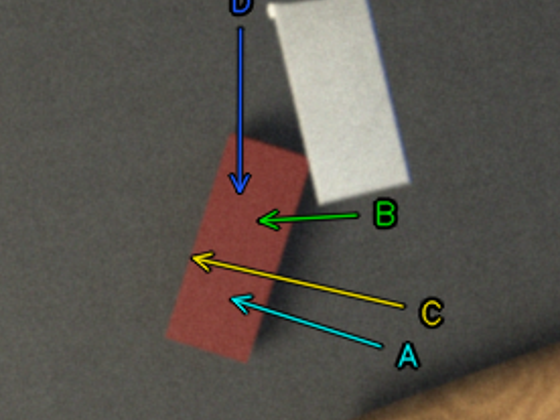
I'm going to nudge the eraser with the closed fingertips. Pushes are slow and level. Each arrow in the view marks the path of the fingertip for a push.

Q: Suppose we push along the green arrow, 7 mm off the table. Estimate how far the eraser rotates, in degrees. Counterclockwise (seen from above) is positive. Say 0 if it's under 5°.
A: 22

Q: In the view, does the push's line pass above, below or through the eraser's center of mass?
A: Above it

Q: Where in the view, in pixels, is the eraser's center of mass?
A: (239, 245)

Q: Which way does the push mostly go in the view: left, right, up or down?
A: left

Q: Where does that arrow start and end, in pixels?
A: From (356, 215) to (260, 220)
